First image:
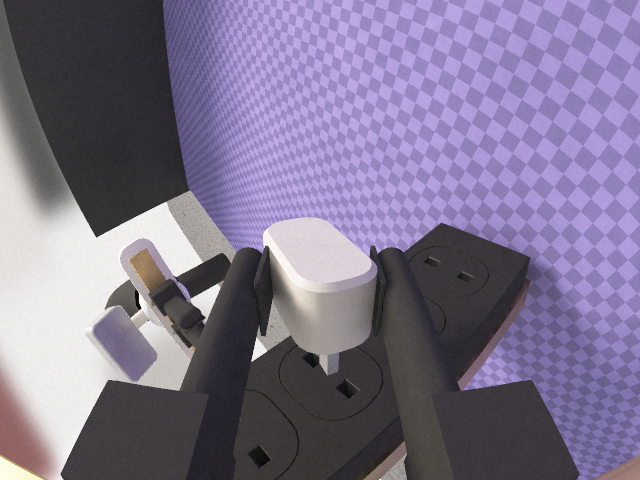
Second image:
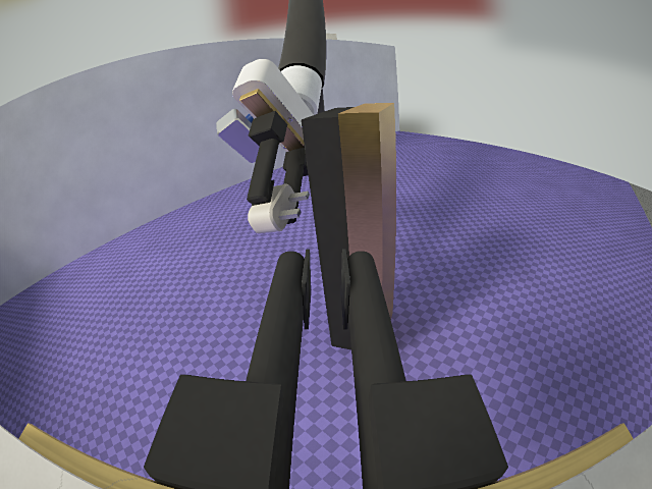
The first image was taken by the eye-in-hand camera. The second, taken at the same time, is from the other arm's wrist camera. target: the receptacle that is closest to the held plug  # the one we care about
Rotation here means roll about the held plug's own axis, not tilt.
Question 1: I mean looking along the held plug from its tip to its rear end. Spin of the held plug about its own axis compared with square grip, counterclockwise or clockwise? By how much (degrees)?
23.9° clockwise
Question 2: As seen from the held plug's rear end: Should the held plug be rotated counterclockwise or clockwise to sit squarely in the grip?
clockwise
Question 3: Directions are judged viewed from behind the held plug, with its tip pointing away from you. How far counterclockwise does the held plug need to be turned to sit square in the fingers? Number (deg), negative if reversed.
-23.9
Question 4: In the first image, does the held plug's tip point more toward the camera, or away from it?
away
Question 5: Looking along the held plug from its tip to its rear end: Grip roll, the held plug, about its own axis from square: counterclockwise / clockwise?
clockwise
